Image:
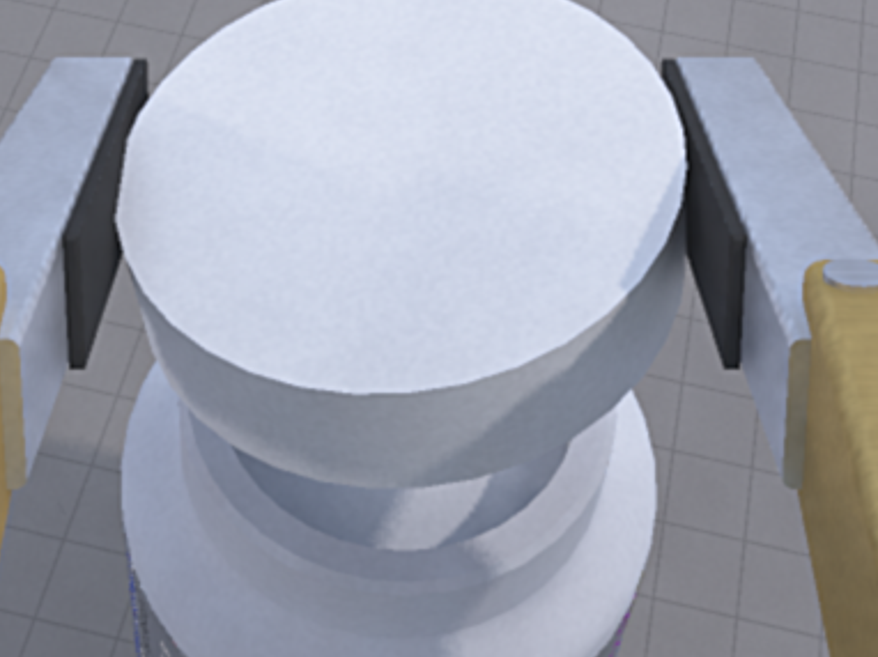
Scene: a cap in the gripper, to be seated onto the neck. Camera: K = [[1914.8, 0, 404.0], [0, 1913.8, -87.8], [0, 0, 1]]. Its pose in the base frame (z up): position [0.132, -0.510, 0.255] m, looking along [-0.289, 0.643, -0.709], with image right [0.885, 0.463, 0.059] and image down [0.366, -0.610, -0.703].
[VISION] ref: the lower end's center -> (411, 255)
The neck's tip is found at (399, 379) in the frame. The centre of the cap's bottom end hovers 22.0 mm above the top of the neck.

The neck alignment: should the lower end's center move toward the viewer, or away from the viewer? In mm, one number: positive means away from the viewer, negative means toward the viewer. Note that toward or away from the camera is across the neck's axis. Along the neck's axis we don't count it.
0.3

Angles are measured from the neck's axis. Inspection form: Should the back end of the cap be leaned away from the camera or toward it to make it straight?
The back end should be leaned 5° toward the camera.

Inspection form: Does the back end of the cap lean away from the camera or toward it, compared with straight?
The back end leans 5° away from the camera.

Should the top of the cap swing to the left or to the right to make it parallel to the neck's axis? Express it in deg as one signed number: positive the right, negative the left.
9

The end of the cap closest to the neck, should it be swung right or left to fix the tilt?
It should be swung left.

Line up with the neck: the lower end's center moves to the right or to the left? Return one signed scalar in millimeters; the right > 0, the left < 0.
0.1

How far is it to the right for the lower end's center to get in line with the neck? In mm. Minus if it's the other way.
0.1

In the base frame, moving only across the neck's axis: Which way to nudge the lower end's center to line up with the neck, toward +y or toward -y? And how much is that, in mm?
0.3 mm +y

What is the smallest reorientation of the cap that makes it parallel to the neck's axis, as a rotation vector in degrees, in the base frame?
[1, 11, 0]
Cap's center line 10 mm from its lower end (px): (401, 181)
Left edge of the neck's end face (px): (190, 356)
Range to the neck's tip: 19.7 cm
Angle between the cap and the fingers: 66°
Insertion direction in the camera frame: [-0.06, 0.70, 0.71]
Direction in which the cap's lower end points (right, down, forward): [0.10, 0.77, 0.63]
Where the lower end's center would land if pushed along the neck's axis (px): (398, 381)
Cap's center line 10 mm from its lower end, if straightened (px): (418, 189)
